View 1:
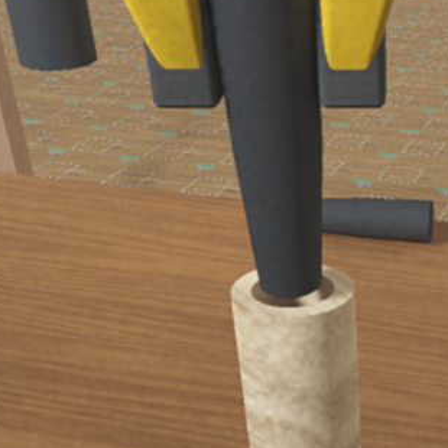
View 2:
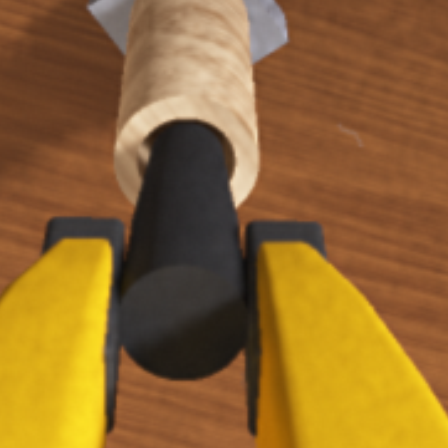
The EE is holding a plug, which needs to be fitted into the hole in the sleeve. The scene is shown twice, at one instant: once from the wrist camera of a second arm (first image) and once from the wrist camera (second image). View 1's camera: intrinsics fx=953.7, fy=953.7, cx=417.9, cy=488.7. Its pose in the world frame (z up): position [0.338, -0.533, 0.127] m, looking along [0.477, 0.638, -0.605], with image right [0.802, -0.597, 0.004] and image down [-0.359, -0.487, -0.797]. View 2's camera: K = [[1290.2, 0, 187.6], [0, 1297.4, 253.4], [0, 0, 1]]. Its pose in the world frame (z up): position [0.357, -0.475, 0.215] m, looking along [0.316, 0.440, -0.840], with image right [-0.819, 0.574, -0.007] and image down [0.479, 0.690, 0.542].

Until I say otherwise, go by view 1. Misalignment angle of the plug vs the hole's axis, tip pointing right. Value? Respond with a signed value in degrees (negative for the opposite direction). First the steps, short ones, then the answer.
Tip at (290, 282)
30 mm back along its center line: (272, 91)
If it were straight, that would be at (274, 84)
The difference has a component of 2.4 px left
At about 7.24 px/mm, that's 2.4 / 7.24 = 0.3 mm
Its tail end leans asin(0.3 / 30) = 1° that way, so its tip points right
So: 1
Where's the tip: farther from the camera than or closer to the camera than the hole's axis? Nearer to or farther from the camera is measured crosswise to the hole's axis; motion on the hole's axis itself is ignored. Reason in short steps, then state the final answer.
View 1: tip at (290, 282), hole at (293, 288)
View 2: tip at (186, 157), hole at (186, 162)
Let g be the gap along the axis, d the offset away from view 1's camera, and s the offset to the right in view 1
s ≈ -0.3 mm
In view 1 it looks 1.1 mm out along the axis: 0.91 g + 0.42 d = 1.1
In view 2 it looks -0.7 mm out along the axis: 0.48 g + 0.87 d + 0.11 s = -0.7
Solving: g = 2.1 mm, d = -1.9 mm
So: closer
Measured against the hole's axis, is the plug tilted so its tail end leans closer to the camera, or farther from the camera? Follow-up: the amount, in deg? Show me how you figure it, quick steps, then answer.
If it were straight, the plug would be seen about 65° from end-on
It's seen about 59° from end-on
Its tail end leans 65 - 59 = 6° closer to the camera, so its tip points farther from the camera
So: closer, 6°
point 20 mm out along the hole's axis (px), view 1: (282, 165)
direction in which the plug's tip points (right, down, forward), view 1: [-0.01, 0.73, 0.69]
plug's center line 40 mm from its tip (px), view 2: (183, 300)
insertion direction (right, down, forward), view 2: [0.01, -0.54, 0.84]
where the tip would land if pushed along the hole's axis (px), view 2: (186, 150)
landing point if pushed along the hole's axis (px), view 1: (291, 294)
